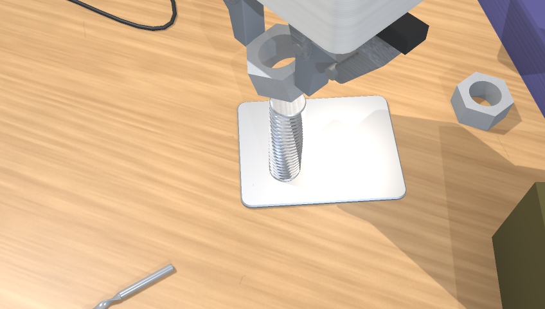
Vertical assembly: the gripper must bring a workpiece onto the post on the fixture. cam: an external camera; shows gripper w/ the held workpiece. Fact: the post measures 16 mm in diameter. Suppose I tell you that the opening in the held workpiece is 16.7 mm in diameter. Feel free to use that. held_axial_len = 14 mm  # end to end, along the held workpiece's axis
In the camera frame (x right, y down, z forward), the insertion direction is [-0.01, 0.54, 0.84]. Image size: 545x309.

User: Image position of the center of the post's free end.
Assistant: (287, 101)

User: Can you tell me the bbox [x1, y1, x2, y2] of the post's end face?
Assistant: [270, 87, 305, 115]

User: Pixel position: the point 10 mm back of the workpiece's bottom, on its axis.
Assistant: (281, 57)

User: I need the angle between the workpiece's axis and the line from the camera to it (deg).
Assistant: 43 deg

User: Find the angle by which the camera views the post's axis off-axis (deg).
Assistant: 38 deg

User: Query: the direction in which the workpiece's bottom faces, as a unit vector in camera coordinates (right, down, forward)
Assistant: [0.27, 0.52, 0.81]

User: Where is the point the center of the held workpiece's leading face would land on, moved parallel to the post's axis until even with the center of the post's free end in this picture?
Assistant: (287, 97)

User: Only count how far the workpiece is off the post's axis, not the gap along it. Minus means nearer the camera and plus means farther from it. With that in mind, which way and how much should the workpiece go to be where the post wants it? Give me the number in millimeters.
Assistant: -2.0 mm

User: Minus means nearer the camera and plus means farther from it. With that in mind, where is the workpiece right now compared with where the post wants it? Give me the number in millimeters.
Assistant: +2.0 mm

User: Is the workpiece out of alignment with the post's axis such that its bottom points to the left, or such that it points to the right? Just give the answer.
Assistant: Right

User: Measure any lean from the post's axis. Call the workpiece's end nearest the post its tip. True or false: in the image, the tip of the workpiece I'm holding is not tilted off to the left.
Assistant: True
